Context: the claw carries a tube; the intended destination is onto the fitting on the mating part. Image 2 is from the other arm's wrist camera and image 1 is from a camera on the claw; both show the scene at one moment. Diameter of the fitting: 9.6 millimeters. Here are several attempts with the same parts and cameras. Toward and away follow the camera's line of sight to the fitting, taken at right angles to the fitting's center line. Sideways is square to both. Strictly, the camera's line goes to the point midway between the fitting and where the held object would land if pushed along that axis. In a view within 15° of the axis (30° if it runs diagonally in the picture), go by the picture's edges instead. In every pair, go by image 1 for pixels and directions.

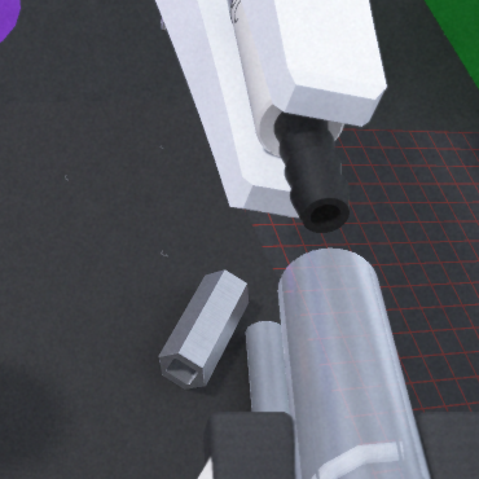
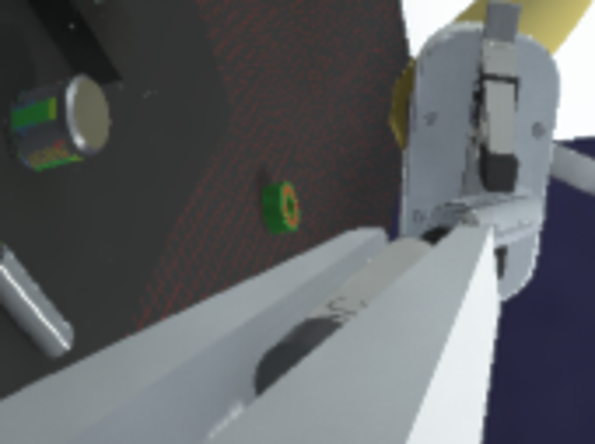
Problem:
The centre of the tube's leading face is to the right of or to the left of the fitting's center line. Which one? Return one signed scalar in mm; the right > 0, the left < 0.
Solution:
-2
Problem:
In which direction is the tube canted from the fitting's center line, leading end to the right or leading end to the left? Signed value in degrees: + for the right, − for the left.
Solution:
2
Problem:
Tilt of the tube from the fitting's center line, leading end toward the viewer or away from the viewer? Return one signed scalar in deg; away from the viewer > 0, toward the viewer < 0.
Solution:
13
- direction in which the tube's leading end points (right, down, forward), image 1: [0.11, -0.53, 0.84]

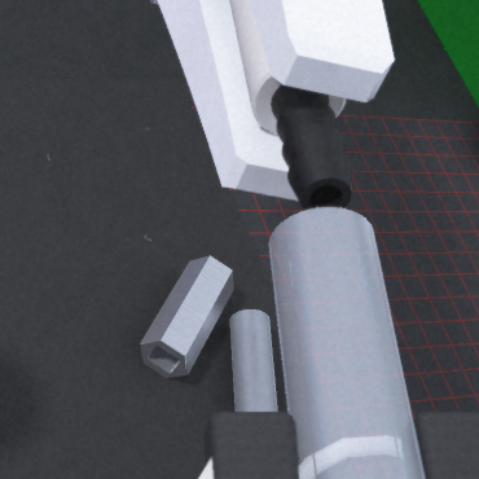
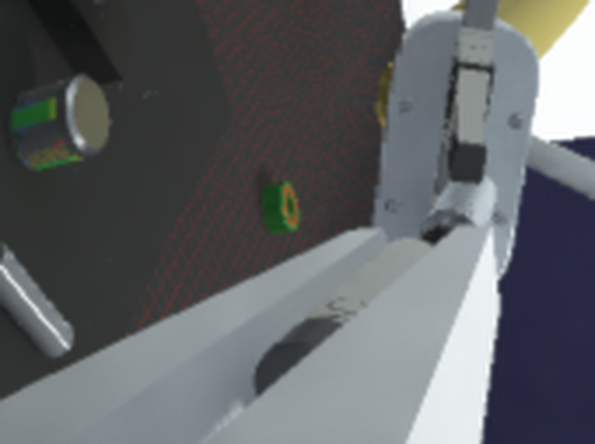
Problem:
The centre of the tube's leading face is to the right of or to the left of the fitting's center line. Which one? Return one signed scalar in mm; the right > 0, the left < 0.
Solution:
-2
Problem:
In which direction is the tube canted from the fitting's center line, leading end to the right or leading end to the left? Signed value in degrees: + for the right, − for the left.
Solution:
4
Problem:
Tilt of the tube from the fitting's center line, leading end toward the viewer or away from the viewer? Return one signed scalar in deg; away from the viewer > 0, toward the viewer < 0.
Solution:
-7
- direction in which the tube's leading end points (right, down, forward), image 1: [0.03, -0.79, 0.62]

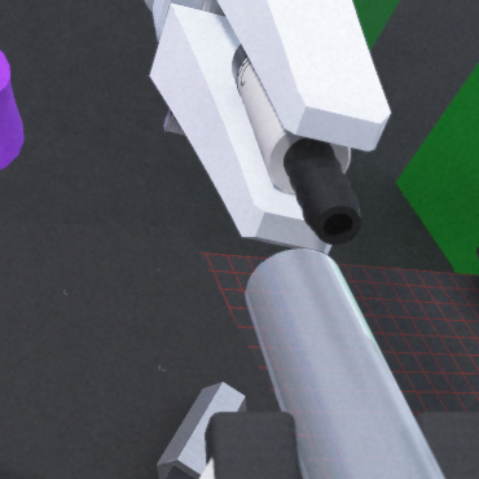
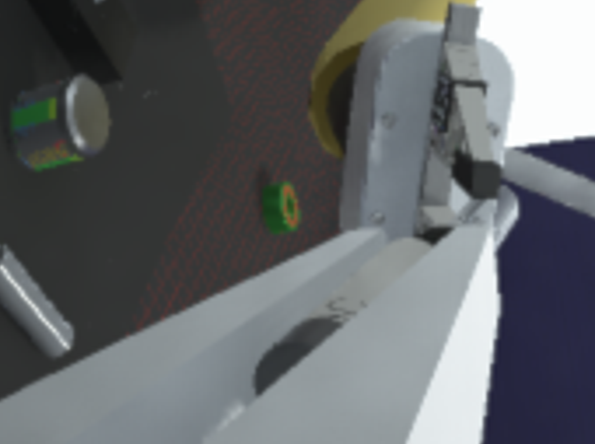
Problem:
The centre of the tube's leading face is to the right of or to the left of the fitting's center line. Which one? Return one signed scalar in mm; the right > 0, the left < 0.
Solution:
-10
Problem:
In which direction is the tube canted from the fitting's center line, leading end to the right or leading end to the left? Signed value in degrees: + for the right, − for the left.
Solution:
-2
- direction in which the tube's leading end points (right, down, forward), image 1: [-0.05, -0.53, 0.85]

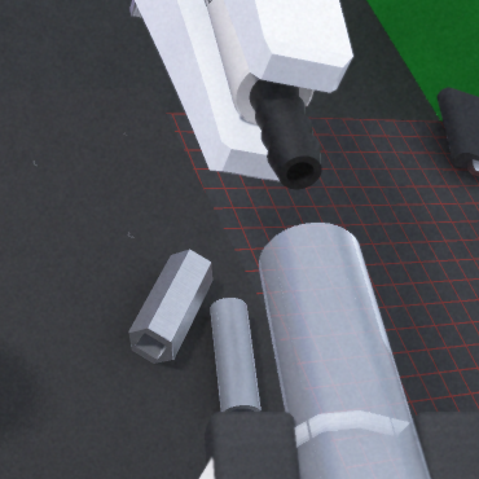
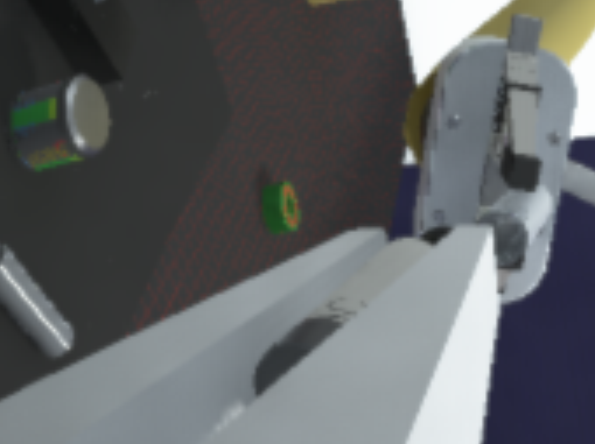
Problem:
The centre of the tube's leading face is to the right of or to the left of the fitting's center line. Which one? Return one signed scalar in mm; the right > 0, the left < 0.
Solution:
-3
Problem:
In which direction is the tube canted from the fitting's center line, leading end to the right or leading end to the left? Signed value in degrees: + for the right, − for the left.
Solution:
3
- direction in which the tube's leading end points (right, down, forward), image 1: [0.00, -0.69, 0.73]

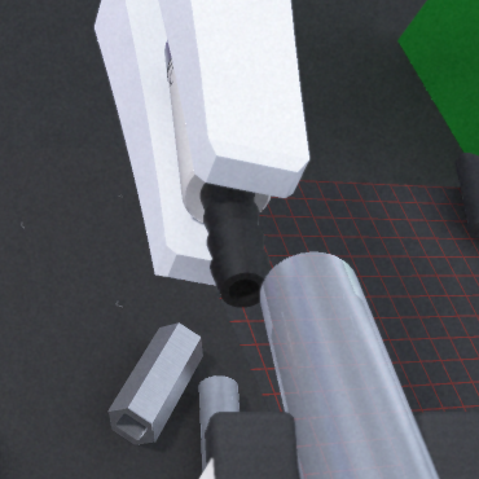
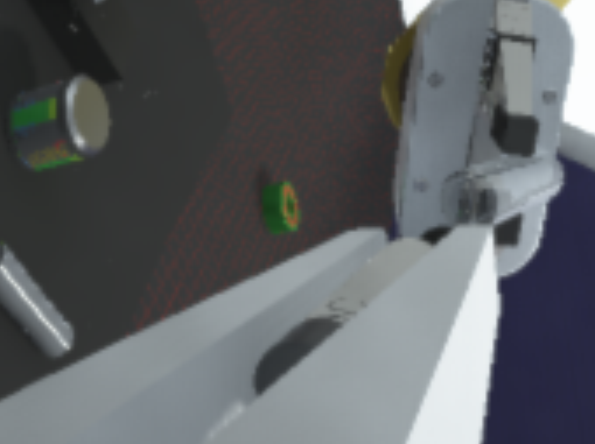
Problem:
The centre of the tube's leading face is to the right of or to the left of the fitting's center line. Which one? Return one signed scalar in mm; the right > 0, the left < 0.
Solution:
9
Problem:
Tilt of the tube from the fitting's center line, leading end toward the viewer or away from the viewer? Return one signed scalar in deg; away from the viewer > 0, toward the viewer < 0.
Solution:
11
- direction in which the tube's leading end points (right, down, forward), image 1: [0.03, -0.51, 0.86]
